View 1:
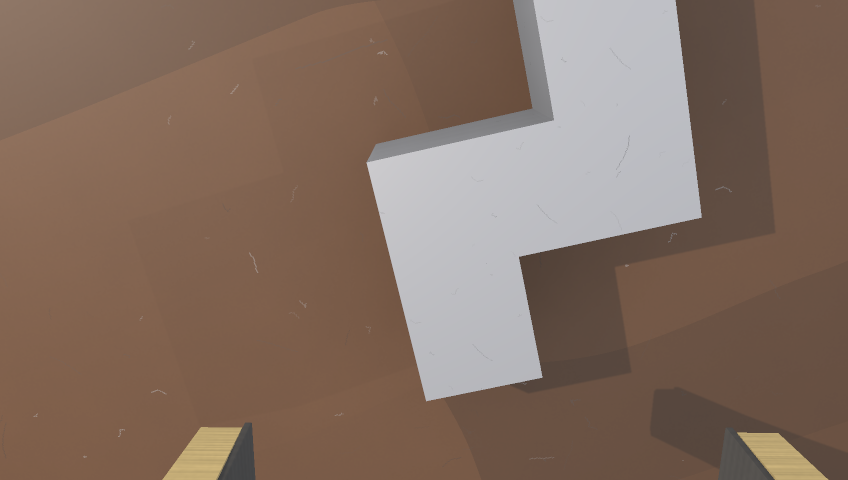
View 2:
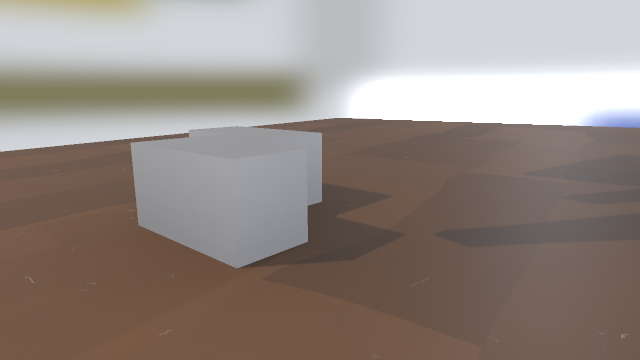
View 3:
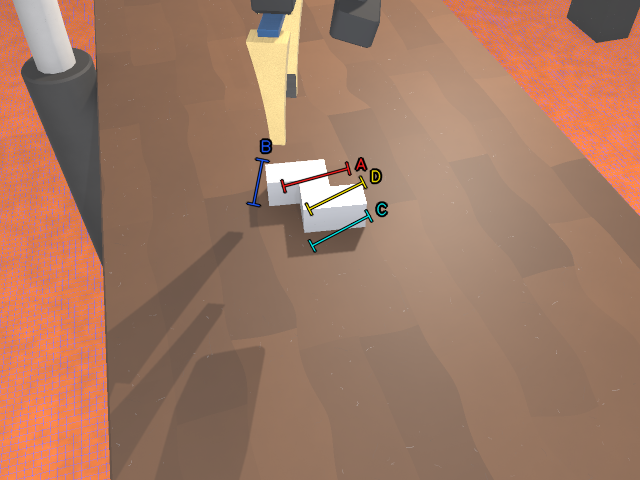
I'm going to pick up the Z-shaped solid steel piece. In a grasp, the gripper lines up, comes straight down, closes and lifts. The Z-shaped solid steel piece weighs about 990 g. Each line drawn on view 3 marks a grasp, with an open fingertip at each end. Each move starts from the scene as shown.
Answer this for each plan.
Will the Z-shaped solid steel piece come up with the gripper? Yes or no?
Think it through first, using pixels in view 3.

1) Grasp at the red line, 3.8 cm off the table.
Open fingertips: [283, 186] and [348, 168]
Way in: clear.
Between the pads: nothing. They close 0.7 cm short of it.
Answer: No

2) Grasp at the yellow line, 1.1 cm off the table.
Open fingertips: [309, 209] and [363, 182]
Way in: a finger hits the Z-shaped solid steel piece at [311, 198].
Answer: No
